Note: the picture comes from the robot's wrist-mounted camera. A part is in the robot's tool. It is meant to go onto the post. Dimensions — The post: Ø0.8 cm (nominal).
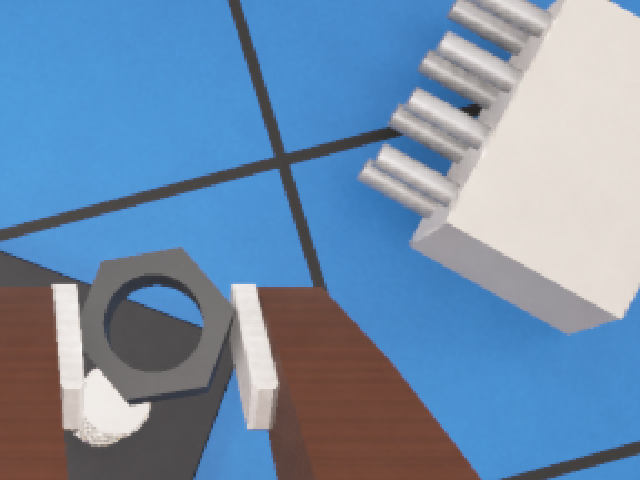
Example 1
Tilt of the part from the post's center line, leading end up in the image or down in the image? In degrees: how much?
Down, 1°
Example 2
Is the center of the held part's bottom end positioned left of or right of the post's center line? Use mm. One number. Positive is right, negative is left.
2
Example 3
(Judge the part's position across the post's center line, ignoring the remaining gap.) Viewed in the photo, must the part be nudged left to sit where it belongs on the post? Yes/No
Yes
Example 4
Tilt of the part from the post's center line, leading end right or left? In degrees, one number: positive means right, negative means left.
9
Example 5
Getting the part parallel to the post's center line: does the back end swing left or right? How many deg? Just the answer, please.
Right, 9°
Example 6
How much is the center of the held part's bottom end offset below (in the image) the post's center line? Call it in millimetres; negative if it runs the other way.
-5
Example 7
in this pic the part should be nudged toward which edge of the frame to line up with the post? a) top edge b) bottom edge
b
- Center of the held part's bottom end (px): (157, 332)
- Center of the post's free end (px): (115, 400)
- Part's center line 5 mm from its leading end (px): (154, 325)
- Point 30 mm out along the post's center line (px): (142, 376)
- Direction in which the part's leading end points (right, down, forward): [0.15, 0.17, 0.97]
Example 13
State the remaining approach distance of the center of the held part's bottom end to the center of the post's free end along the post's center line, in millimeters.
Hard to tell from nearly end-on: about 11 to 30 mm. A side view would settle it.
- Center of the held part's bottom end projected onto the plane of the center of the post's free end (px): (134, 355)
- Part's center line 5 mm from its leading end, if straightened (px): (162, 326)
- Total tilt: 9°
